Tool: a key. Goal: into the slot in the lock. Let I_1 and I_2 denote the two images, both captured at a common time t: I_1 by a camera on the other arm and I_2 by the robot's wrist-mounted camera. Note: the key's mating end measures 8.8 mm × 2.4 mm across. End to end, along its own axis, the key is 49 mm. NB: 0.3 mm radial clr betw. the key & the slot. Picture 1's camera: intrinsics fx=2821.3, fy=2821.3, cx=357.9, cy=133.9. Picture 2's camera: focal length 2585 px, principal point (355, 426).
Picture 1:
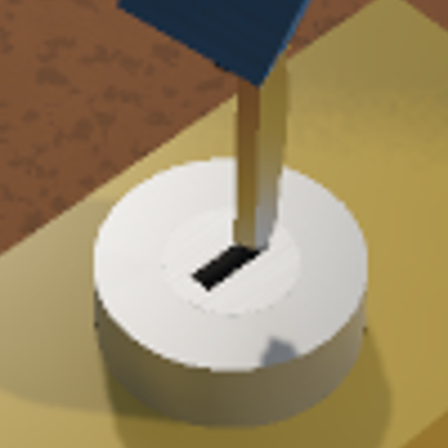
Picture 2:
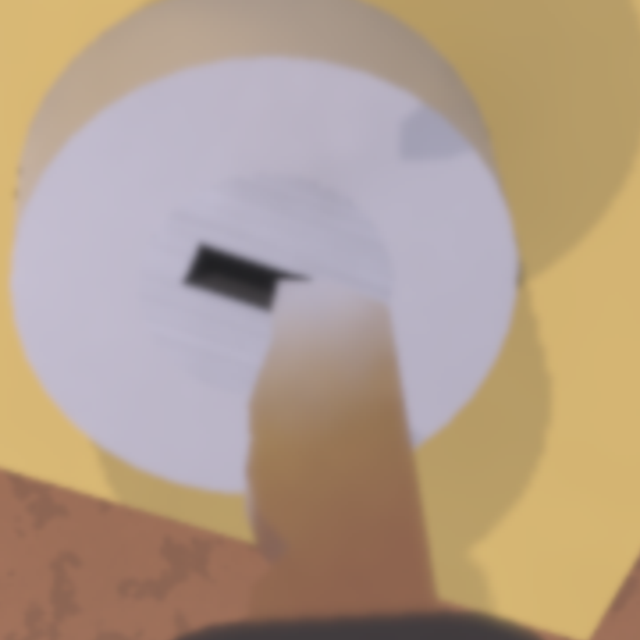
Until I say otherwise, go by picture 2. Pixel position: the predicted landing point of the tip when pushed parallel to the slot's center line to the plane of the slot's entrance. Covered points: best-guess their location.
(296, 226)

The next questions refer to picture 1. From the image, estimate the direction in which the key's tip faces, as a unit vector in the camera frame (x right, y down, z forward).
[-0.05, 0.68, 0.74]

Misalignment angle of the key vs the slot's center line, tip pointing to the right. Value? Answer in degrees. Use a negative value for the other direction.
0

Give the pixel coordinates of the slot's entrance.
(231, 260)

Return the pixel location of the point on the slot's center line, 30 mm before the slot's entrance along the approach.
(235, 66)

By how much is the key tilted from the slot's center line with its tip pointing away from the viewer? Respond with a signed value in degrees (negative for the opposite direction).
0

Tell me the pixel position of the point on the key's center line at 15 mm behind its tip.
(263, 137)

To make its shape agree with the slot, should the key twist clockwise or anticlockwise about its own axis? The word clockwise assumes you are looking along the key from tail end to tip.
clockwise

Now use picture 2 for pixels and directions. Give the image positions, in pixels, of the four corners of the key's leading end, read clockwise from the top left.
(279, 281), (328, 279), (328, 316), (280, 318)

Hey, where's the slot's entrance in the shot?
(265, 287)

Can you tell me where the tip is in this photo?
(304, 299)

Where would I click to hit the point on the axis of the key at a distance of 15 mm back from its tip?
(321, 453)

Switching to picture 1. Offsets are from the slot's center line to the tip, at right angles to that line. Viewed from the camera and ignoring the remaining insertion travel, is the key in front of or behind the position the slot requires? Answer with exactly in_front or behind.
in_front

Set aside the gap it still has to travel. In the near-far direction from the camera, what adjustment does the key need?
Move it farther from the camera.

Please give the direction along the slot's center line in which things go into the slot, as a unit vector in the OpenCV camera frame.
[-0.05, 0.68, 0.74]

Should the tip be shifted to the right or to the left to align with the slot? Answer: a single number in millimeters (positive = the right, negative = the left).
-3.0

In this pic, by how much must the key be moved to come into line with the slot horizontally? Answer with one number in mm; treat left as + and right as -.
+3.0 mm

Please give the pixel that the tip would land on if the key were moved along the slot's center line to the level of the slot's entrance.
(258, 284)

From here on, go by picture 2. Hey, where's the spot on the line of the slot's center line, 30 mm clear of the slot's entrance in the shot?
(294, 601)

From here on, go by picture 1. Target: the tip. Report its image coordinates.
(260, 234)
